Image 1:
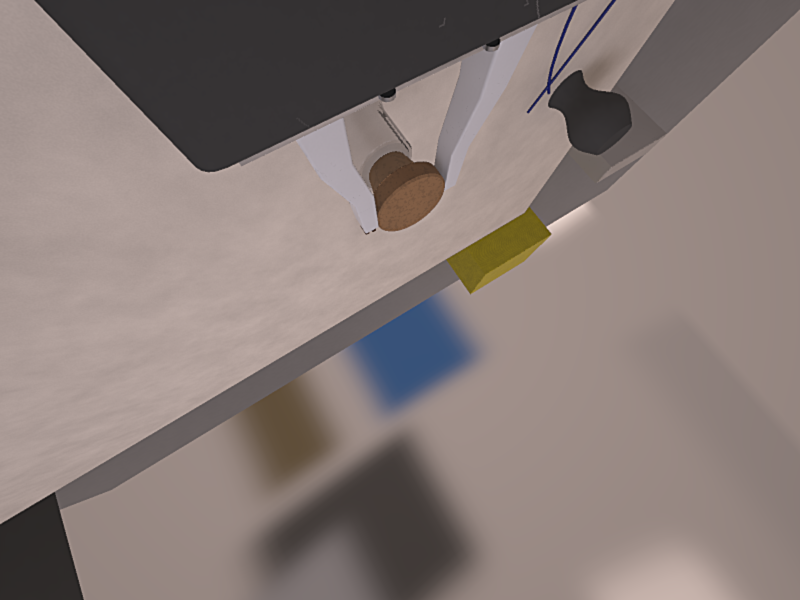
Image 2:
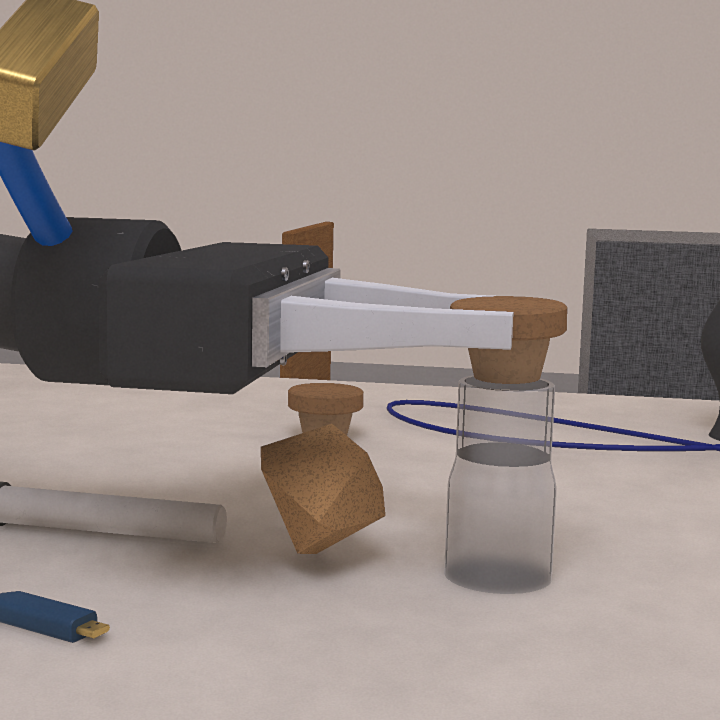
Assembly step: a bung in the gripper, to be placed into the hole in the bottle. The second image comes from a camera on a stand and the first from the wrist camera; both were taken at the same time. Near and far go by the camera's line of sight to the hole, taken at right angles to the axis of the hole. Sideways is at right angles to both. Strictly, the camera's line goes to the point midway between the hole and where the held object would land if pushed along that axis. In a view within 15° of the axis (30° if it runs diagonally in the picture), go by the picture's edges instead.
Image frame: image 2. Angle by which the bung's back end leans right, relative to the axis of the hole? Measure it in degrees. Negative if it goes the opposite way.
-1
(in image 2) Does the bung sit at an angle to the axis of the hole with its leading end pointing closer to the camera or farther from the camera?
farther
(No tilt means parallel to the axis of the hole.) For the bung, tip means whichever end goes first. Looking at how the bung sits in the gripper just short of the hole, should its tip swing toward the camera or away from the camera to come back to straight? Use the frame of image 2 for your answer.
Its tip should swing 2° toward the camera.
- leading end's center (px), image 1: (387, 169)
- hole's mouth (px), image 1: (386, 167)
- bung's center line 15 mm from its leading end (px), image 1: (401, 189)
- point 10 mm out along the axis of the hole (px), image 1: (395, 180)
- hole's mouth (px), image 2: (506, 382)
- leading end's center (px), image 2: (507, 377)
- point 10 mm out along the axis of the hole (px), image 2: (507, 355)
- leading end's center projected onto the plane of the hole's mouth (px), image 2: (506, 382)
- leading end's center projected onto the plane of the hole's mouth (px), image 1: (386, 167)
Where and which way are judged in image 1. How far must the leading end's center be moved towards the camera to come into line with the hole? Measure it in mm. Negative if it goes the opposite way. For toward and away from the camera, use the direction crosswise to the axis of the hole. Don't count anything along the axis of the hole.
0.0
